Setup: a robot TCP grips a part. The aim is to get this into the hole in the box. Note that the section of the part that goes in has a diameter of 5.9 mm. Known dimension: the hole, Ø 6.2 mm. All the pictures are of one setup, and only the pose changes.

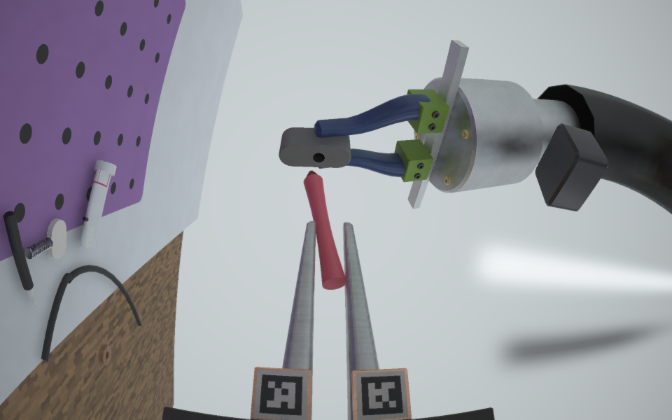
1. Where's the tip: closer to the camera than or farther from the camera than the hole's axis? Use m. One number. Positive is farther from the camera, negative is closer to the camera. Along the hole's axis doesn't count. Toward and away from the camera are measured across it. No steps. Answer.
-0.0002
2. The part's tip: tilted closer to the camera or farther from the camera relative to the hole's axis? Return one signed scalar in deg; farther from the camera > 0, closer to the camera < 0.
0
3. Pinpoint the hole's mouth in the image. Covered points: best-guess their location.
(318, 157)
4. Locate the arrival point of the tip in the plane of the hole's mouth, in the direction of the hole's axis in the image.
(312, 157)

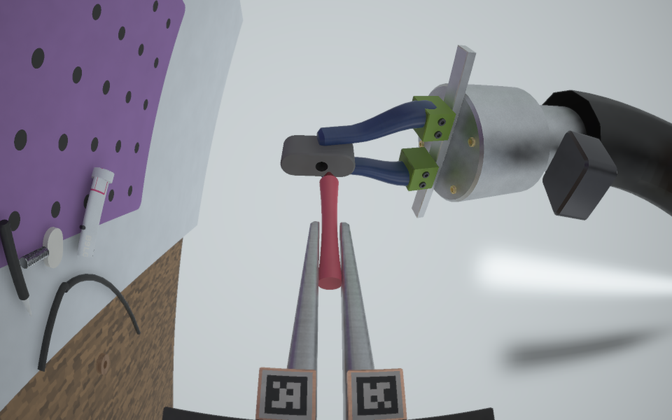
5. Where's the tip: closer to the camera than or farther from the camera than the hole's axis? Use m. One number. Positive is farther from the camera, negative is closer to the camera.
+0.0011
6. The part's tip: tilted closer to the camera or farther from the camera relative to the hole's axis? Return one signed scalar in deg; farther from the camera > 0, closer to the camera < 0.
0
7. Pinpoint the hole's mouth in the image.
(321, 166)
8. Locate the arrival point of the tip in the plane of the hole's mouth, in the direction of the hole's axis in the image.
(328, 168)

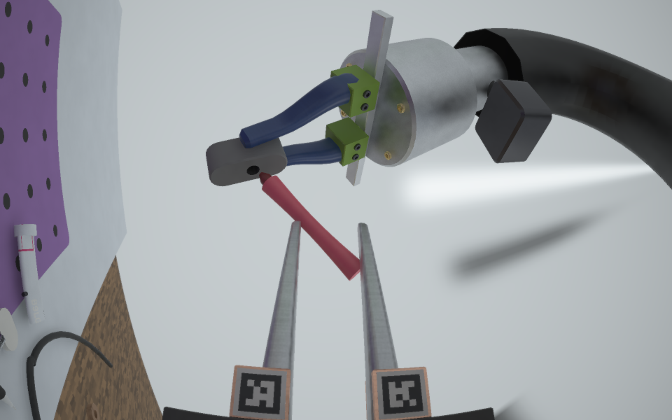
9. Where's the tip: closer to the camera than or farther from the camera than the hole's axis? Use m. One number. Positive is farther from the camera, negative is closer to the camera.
-0.0001
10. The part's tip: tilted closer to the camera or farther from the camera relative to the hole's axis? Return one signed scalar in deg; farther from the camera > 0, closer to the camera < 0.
-10
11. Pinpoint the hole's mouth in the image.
(253, 170)
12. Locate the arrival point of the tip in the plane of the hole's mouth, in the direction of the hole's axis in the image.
(259, 168)

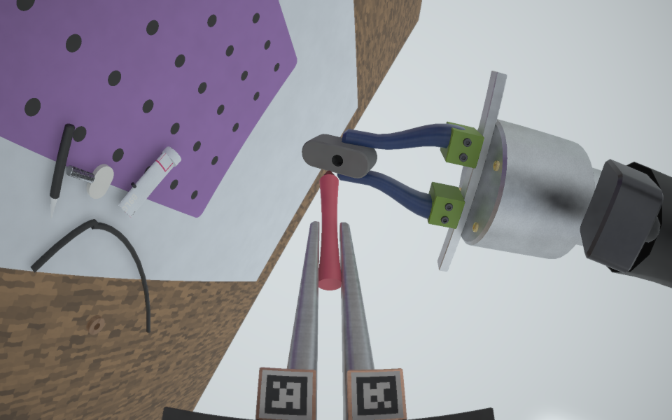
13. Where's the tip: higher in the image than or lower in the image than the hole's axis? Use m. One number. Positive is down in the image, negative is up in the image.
+0.0034
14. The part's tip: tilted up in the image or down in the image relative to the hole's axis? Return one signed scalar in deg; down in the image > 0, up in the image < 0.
-22
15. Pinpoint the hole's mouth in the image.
(337, 160)
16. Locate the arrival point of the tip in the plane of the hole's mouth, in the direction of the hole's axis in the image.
(335, 166)

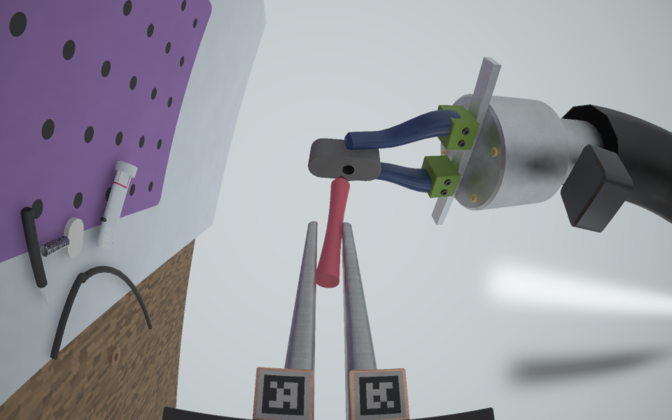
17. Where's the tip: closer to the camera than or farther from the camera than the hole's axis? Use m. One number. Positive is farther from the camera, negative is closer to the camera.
-0.0003
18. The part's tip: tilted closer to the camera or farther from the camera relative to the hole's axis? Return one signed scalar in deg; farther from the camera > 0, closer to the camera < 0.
+3
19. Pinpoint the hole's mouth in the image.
(348, 170)
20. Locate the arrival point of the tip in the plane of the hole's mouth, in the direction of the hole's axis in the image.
(341, 169)

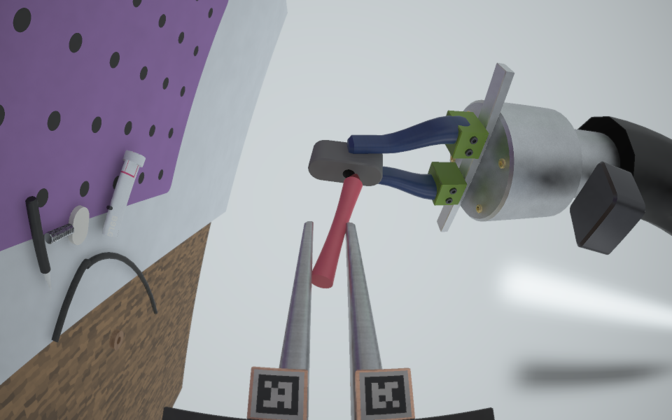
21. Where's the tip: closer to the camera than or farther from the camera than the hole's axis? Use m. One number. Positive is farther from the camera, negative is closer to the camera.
-0.0014
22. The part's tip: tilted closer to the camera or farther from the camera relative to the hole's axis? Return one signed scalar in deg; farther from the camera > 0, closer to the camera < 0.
0
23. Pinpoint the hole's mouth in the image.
(348, 174)
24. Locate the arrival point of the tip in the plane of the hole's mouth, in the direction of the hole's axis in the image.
(356, 173)

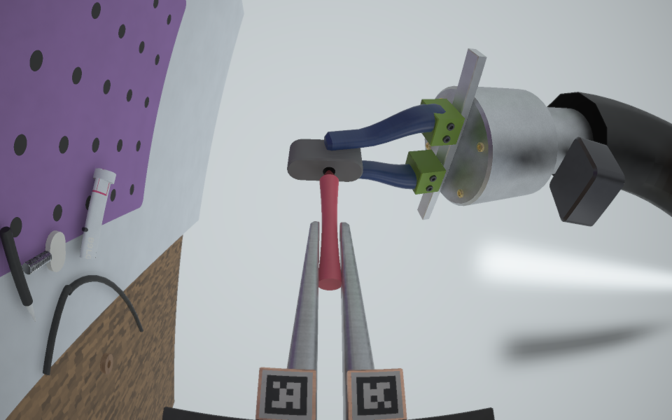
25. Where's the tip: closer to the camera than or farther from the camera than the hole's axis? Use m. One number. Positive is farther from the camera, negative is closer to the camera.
0.0000
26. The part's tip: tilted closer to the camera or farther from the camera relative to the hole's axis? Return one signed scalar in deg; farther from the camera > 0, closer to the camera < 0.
0
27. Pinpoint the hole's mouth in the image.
(329, 171)
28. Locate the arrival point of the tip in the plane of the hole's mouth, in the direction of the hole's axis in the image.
(329, 171)

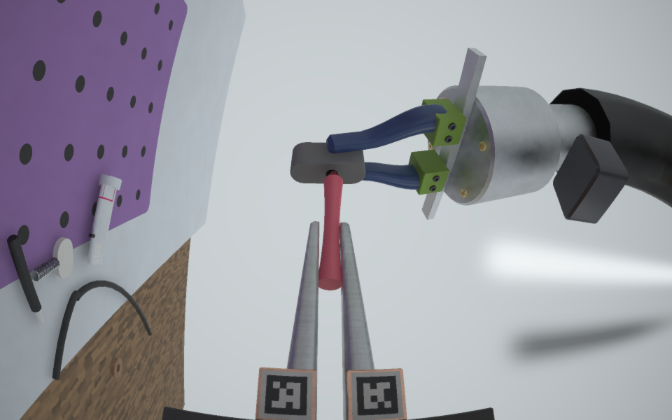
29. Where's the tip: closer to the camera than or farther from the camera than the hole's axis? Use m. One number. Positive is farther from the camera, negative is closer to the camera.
-0.0014
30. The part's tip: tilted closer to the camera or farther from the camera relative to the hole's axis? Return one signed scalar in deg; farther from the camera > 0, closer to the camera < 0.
0
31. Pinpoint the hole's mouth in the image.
(331, 174)
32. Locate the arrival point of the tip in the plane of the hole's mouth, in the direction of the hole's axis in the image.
(333, 172)
